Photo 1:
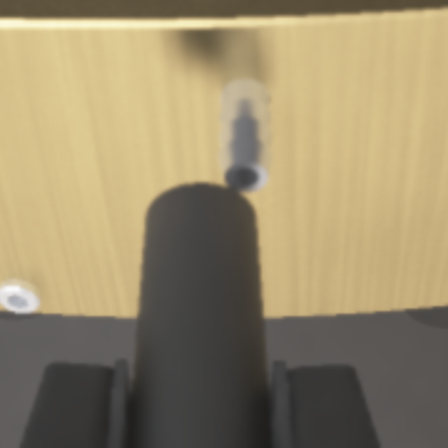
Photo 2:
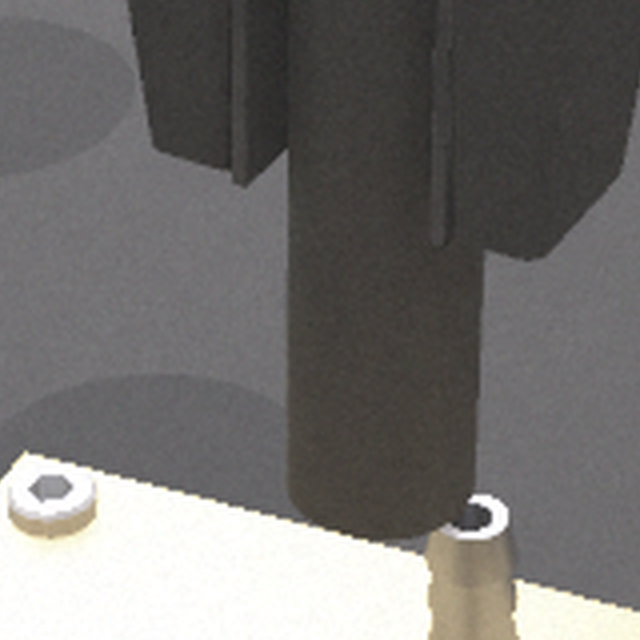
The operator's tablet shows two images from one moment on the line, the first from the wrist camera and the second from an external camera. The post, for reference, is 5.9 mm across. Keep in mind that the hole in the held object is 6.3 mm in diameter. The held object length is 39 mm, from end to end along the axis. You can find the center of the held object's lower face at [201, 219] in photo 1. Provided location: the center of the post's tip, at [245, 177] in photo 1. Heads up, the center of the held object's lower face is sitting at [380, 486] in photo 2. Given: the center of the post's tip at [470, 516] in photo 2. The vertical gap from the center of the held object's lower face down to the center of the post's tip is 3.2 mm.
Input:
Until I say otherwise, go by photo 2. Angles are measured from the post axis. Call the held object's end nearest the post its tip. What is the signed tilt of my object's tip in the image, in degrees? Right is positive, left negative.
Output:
-3°

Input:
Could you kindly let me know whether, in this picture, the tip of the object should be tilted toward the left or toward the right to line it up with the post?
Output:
The tip should be tilted toward the right.

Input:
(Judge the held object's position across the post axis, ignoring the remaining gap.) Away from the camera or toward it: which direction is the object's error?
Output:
Toward the camera.

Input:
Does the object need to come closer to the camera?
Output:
No.
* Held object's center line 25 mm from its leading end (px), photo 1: [200, 416]
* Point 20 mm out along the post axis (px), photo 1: [245, 328]
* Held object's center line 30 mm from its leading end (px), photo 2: [390, 57]
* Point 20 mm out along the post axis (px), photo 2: [466, 248]
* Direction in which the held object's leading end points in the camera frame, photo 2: [-0.02, 0.81, 0.59]
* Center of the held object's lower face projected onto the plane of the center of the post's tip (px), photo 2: [381, 528]
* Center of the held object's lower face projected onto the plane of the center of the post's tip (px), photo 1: [202, 198]

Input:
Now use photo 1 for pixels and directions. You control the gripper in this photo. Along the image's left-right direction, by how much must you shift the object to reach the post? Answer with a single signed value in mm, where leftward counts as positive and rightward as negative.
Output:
-4 mm
